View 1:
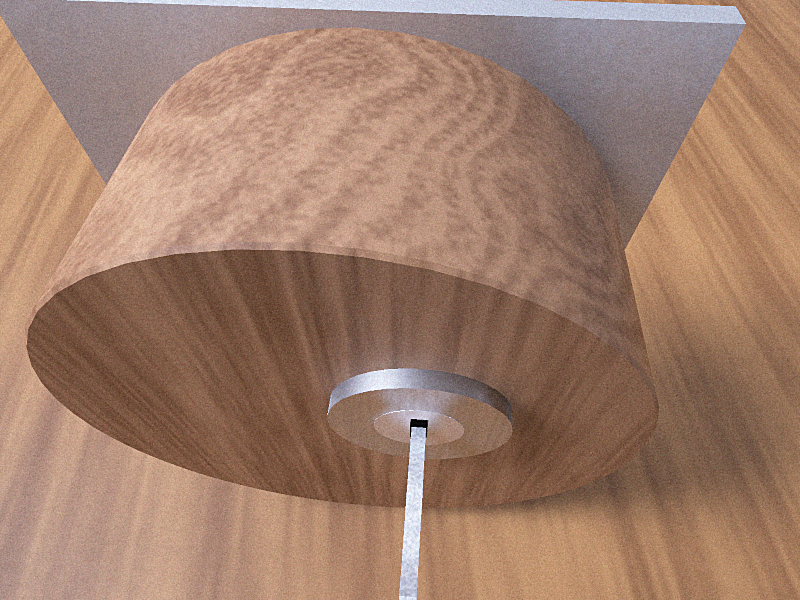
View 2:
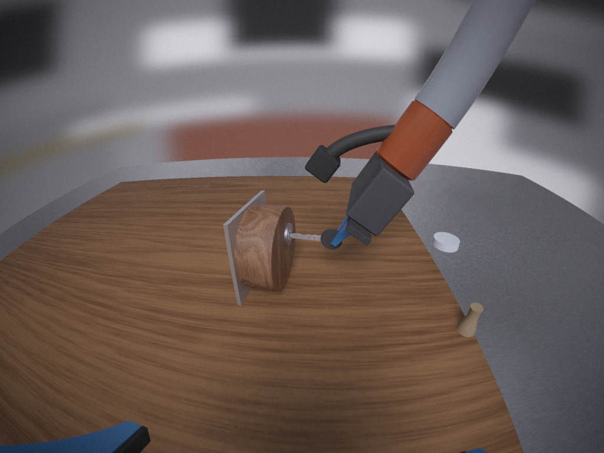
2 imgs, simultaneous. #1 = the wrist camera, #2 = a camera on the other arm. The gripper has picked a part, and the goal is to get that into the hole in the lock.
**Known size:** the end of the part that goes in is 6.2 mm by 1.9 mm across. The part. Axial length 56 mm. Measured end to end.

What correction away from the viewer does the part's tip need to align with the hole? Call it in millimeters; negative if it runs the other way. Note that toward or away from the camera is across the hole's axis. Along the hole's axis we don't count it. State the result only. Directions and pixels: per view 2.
0
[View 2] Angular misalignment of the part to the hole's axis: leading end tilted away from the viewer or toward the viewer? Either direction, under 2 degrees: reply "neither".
neither
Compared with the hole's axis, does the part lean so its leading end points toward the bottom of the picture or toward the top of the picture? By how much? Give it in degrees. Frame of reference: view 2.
0 degrees
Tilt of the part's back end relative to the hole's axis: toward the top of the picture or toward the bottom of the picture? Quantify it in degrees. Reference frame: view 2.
0 degrees
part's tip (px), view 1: [418, 429]
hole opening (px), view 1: [418, 428]
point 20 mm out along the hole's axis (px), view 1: [407, 598]
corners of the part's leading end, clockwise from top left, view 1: [411, 426], [426, 427], [425, 433], [411, 431]
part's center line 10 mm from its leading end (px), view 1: [413, 507]
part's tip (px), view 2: [290, 234]
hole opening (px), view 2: [289, 234]
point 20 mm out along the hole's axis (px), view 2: [308, 236]
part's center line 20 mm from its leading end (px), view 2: [308, 236]
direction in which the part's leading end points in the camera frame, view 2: [-0.98, -0.09, 0.19]
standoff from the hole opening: 0 mm
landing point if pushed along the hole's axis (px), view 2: [289, 234]
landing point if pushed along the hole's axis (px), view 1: [418, 428]
